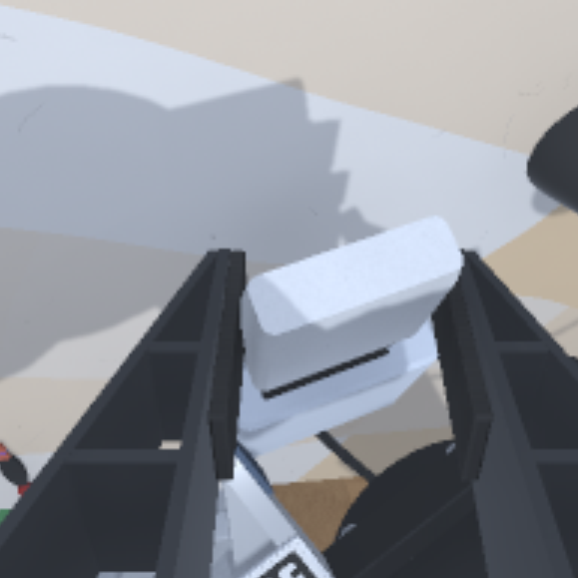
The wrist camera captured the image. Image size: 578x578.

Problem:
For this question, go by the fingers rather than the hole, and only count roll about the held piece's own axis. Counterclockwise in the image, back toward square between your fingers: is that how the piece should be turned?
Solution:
No
